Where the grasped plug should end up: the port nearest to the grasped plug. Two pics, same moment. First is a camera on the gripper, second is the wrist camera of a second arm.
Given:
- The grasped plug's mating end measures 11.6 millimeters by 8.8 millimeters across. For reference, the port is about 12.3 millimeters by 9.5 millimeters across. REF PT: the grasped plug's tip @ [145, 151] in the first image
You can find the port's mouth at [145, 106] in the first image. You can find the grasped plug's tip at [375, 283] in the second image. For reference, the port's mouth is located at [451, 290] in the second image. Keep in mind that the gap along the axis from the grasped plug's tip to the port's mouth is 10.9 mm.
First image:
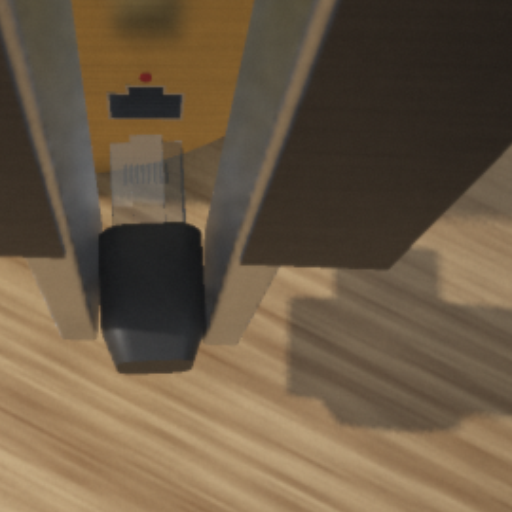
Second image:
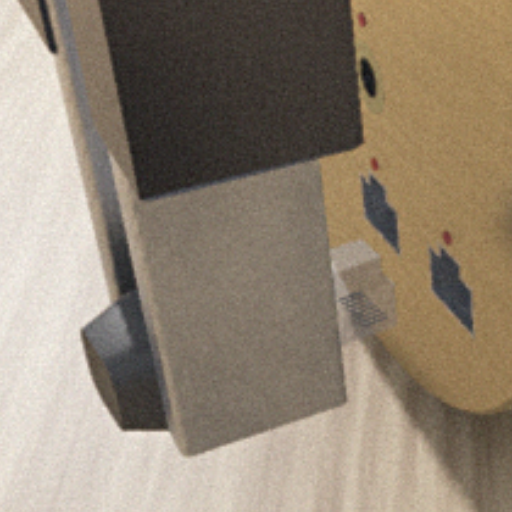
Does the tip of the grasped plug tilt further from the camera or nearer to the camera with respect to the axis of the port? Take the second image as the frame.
Further

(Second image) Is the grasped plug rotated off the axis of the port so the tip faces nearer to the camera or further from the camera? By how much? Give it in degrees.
Further, 2 degrees

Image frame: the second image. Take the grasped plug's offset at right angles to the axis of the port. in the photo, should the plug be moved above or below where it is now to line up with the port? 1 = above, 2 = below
2

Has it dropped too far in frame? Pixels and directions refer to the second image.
No

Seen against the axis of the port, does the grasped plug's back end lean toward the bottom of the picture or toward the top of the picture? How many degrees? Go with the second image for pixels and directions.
Down, 2 degrees

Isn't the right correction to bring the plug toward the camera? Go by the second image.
No

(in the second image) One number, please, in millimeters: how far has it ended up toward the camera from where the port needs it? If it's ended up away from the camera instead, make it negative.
+3.3 mm
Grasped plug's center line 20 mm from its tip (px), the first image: [150, 268]
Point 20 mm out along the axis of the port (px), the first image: [144, 217]
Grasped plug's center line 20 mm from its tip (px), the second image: [231, 334]
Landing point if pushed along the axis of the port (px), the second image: [450, 259]
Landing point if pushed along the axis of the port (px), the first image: [146, 88]

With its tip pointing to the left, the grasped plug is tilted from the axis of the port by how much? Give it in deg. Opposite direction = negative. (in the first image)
+3
